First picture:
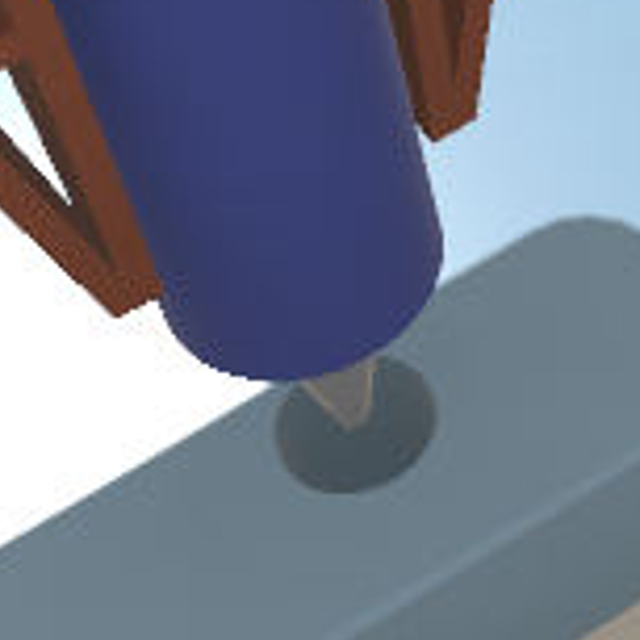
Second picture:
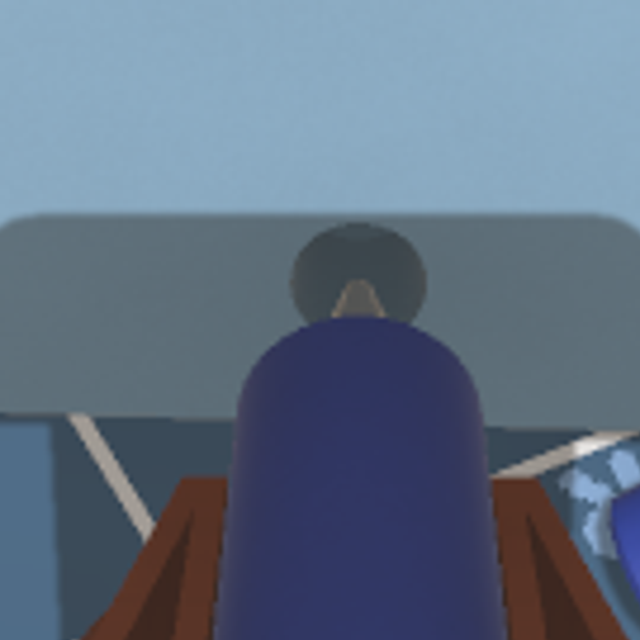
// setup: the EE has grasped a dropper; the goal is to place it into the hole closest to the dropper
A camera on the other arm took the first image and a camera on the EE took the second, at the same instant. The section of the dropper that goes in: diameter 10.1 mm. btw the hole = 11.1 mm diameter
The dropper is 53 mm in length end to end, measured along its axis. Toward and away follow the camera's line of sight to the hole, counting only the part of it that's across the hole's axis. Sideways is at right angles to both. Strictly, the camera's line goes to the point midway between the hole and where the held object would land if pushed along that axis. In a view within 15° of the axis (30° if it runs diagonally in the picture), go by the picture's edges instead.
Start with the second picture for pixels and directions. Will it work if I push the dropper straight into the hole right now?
Yes. It's lined up and straight, so guide it straight in.
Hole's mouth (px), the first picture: (355, 422)
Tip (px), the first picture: (353, 415)
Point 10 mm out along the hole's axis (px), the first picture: (327, 338)
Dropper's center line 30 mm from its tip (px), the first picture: (256, 128)
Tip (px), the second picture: (358, 289)
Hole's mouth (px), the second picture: (358, 284)
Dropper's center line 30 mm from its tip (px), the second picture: (359, 544)
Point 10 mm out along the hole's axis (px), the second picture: (358, 356)
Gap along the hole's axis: 0.9 mm
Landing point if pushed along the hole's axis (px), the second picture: (358, 284)
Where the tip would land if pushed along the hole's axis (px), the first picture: (355, 422)
